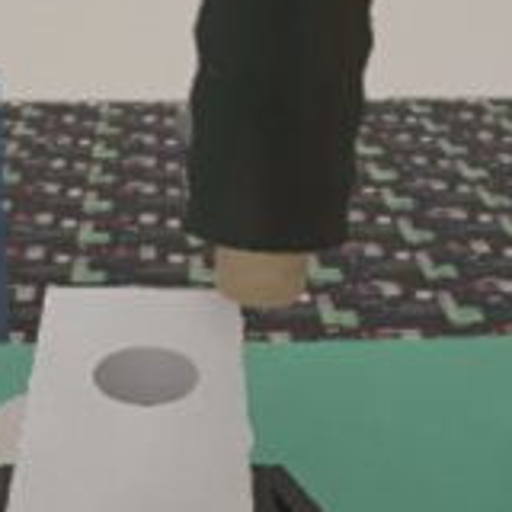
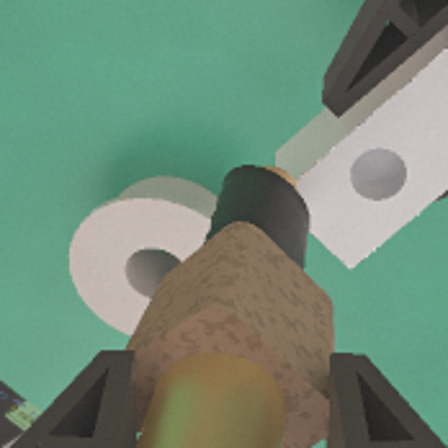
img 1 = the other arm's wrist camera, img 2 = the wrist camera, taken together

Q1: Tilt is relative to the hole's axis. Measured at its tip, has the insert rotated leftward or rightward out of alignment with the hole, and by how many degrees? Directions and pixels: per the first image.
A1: Leftward, 3.1°

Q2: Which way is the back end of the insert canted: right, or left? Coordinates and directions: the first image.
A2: It's canted right.

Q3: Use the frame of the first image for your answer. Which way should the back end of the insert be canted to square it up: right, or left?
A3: It should be canted left.

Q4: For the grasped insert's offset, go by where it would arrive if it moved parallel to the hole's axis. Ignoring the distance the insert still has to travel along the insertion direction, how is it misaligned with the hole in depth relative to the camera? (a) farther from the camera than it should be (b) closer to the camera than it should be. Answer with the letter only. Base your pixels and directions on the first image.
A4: a

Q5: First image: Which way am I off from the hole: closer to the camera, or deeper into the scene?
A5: Deeper into the scene.

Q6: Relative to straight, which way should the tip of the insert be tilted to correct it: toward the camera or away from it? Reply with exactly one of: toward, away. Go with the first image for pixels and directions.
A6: away

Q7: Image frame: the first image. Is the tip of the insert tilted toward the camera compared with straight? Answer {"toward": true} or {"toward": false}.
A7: {"toward": true}

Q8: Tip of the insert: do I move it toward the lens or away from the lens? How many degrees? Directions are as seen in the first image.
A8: Away from the lens, 3.3°

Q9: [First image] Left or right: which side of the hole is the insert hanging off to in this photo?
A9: right
